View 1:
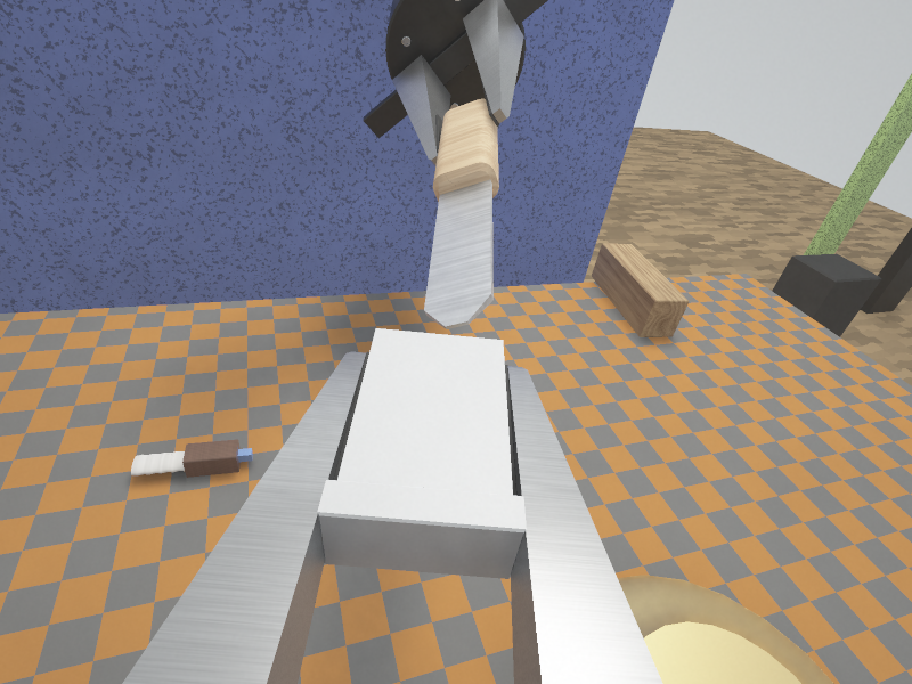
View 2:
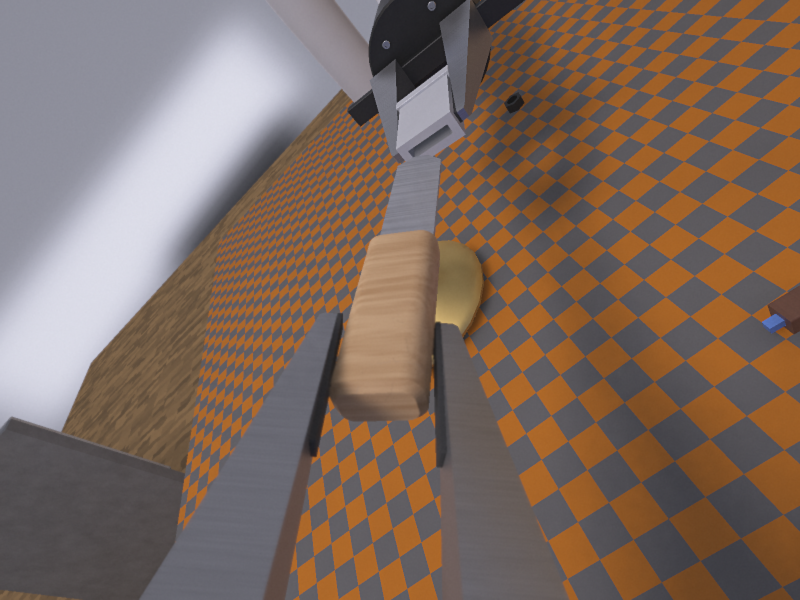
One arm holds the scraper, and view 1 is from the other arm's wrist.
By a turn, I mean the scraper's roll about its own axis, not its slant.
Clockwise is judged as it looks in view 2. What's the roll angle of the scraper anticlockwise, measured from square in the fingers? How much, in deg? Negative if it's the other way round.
17.0
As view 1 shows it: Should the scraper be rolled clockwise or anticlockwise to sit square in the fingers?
anticlockwise
